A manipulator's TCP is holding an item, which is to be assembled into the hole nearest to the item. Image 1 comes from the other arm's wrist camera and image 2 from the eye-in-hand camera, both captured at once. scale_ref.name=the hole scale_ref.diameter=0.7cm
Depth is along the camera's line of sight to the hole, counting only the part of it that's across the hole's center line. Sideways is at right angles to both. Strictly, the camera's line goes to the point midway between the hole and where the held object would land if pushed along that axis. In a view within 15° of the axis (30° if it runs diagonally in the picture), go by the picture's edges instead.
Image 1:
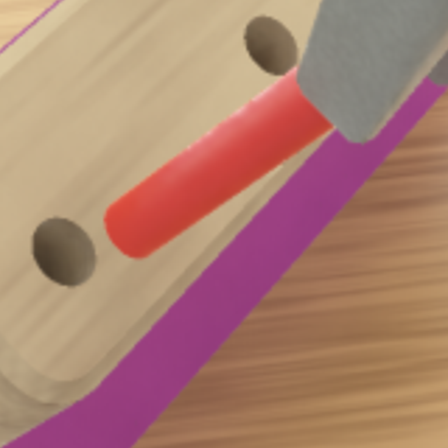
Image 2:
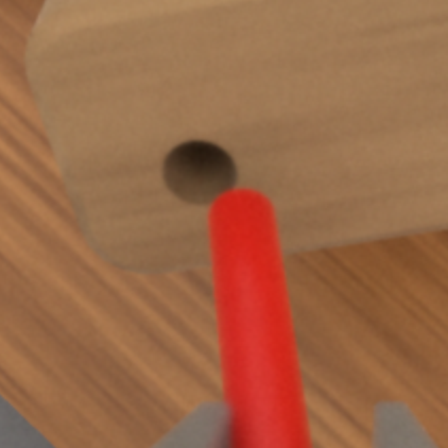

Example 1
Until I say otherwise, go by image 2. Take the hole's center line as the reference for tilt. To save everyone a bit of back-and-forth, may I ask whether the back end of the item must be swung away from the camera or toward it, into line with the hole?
Away
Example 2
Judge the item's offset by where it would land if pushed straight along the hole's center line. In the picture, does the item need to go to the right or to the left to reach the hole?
It needs to go to the left.
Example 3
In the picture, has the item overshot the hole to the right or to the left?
It has overshot to the right.
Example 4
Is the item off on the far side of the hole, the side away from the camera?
Yes
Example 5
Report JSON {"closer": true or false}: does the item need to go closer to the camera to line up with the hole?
{"closer": true}
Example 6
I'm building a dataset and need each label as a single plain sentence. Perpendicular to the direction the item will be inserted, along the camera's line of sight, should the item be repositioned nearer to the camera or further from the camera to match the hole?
It should be repositioned nearer to the camera.
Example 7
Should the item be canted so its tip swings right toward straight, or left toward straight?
Right
